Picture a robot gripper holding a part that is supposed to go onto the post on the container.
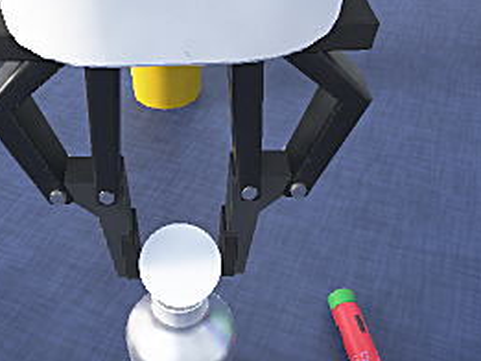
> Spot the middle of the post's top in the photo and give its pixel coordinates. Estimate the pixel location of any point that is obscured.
x=179, y=288

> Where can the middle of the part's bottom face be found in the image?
x=180, y=269

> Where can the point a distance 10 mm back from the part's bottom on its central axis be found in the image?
x=180, y=265

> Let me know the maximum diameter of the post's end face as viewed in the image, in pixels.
54

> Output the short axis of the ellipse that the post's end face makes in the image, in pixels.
43

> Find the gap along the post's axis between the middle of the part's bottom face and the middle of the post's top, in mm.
14

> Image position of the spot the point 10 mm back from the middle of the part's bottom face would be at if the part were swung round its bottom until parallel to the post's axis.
x=180, y=252

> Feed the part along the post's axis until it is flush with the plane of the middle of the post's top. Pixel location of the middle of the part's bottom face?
x=181, y=290

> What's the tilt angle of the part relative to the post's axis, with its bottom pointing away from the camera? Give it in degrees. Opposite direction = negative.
32

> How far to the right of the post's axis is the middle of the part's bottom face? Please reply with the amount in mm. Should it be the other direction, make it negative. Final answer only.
1
